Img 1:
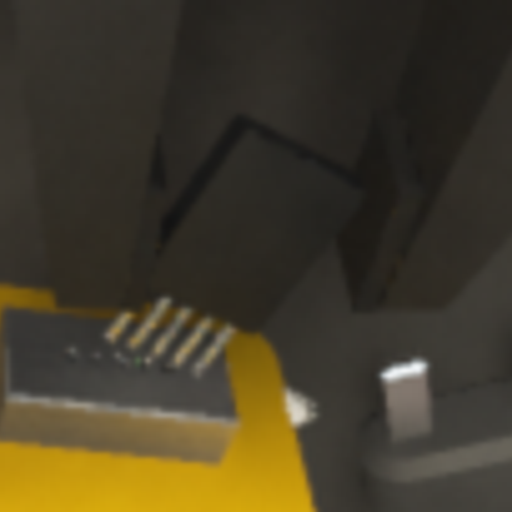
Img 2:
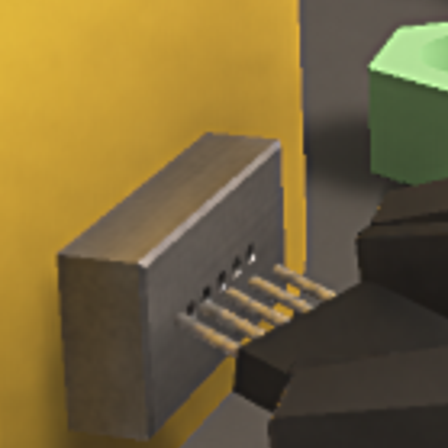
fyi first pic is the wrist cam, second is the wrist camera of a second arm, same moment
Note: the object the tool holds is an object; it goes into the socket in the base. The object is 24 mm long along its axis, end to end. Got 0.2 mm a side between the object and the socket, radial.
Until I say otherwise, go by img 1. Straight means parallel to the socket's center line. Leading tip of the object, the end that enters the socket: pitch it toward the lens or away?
Away
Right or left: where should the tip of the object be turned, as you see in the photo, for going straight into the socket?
right
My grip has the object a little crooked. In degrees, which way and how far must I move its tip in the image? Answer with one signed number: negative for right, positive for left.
-13.7°
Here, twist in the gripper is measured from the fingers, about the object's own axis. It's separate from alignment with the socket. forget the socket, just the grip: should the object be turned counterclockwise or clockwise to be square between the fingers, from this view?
clockwise
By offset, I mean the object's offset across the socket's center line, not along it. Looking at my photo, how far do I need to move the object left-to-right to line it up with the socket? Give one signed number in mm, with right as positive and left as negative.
-2.9 mm
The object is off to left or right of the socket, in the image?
Right
